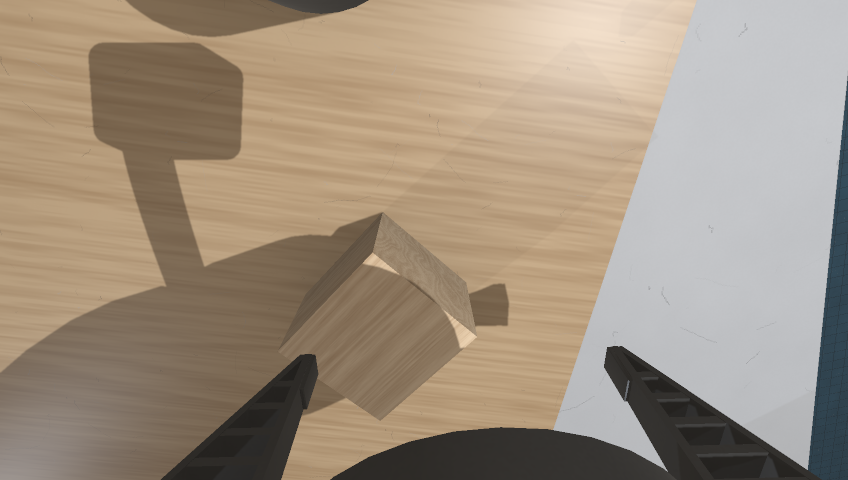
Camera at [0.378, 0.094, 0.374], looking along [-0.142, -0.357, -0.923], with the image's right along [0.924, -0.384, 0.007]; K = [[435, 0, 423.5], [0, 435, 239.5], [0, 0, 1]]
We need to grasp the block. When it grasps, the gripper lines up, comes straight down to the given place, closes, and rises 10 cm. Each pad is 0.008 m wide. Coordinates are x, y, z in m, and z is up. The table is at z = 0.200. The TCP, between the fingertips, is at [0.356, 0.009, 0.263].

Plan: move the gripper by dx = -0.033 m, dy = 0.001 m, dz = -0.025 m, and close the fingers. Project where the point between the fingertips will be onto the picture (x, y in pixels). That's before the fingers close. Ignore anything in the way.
[372, 342]

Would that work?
Yes

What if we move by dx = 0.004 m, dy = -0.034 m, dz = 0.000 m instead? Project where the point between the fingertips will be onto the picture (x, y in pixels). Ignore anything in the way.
[508, 431]

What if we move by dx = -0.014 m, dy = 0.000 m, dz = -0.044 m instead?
[420, 302]
